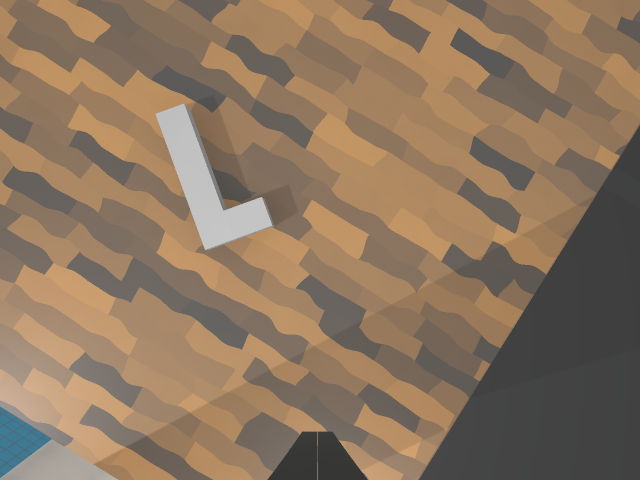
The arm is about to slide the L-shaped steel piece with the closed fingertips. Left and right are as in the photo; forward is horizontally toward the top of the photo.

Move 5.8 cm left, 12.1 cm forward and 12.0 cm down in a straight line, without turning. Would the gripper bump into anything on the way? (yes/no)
no
